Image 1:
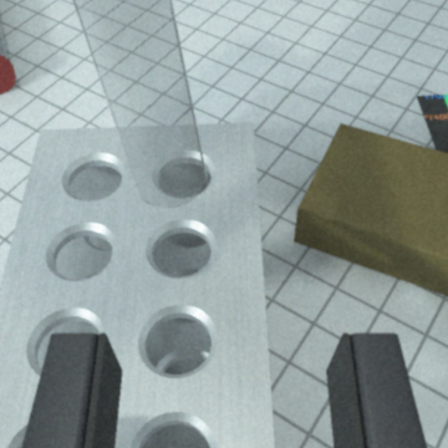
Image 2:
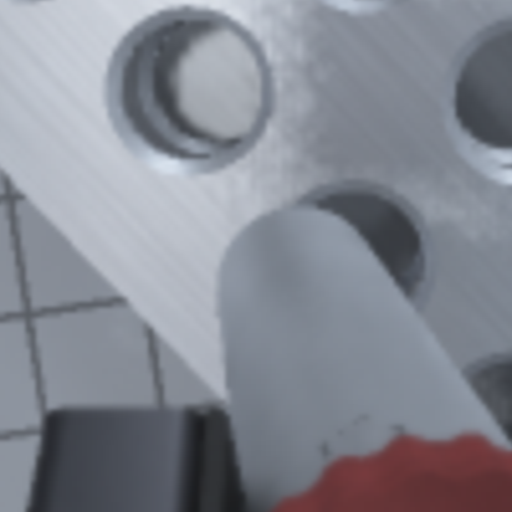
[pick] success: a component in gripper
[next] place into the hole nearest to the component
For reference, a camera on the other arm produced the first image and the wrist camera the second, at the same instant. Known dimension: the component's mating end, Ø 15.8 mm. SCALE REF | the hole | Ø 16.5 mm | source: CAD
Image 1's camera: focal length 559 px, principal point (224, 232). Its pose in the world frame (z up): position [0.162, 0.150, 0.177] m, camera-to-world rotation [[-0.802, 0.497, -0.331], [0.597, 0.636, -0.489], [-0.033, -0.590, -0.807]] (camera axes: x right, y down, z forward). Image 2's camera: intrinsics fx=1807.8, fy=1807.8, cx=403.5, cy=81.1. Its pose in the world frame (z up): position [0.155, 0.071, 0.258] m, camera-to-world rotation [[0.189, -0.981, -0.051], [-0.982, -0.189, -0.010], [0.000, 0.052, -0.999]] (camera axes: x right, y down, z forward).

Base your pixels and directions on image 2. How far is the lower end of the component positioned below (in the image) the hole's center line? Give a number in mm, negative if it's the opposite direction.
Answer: -3
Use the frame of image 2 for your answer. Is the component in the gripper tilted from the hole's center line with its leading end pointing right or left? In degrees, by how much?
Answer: 6.9° left
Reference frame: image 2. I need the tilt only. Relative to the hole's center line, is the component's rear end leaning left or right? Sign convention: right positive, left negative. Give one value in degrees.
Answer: 6.9
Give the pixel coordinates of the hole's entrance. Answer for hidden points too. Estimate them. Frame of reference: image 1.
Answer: (181, 248)
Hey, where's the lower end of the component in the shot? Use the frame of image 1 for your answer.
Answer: (172, 184)
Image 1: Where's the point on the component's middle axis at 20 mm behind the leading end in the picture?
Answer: (153, 111)
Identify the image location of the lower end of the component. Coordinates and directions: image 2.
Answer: (297, 285)
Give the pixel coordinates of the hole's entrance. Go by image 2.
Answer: (352, 263)
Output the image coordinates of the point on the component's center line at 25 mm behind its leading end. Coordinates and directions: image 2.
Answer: (315, 333)
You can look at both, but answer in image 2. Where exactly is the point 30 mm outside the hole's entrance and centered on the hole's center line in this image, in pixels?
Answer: (344, 309)
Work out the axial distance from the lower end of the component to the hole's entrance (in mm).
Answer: 32
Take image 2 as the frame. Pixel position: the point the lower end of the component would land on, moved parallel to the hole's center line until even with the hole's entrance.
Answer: (313, 239)
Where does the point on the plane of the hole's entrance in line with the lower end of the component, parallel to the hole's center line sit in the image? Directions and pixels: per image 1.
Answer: (185, 263)
